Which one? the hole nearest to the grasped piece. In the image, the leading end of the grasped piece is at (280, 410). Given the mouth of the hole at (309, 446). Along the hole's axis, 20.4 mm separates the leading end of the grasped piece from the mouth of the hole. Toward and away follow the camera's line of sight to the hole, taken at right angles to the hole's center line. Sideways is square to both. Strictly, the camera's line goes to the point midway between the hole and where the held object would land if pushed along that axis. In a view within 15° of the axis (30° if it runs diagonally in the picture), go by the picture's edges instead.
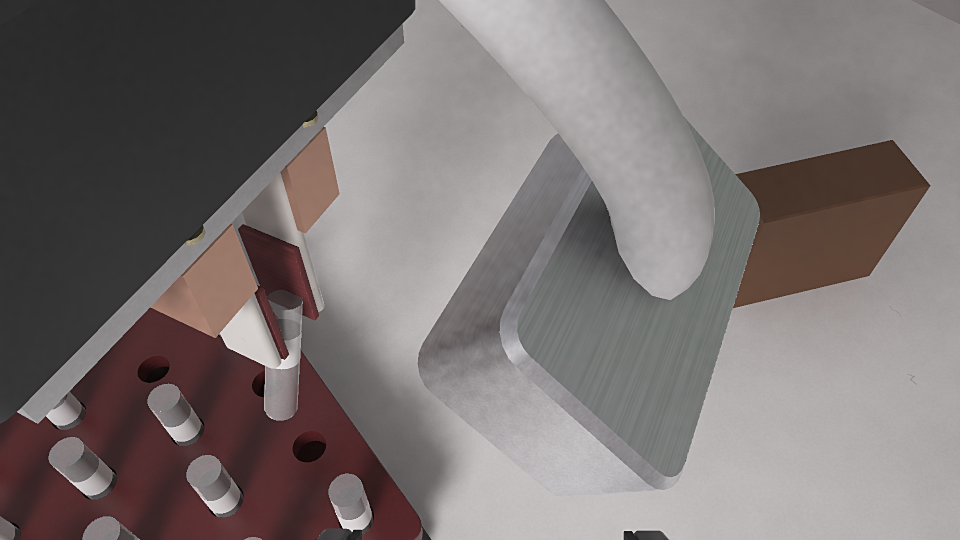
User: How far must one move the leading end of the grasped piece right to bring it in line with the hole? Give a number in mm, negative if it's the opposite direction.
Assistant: 3.0
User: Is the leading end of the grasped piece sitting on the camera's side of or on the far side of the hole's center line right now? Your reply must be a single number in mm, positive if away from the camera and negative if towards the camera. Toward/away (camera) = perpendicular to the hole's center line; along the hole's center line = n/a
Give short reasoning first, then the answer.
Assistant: Tip at (280, 410), hole at (309, 446)
Gap along the axis ≈ 20.4 mm
Pushed straight in, it lands at (295, 442)
Its miss has a component of 9.5 px away from the camera
Scale that way ≈ 3.07 px/mm
Offset = 9.5 / 3.07 = 3.1 mm
=> 3.1
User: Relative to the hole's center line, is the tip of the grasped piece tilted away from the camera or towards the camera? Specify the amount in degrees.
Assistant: Towards, 12°
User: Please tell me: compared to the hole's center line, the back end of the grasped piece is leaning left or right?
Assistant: Right
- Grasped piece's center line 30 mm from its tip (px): (283, 321)
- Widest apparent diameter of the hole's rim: 35 px
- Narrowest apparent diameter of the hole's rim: 30 px
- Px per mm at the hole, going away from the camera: 3.1
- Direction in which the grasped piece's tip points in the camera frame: [-0.17, 0.83, 0.53]
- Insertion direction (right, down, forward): [-0.01, 0.62, 0.78]
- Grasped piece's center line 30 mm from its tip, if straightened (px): (253, 351)
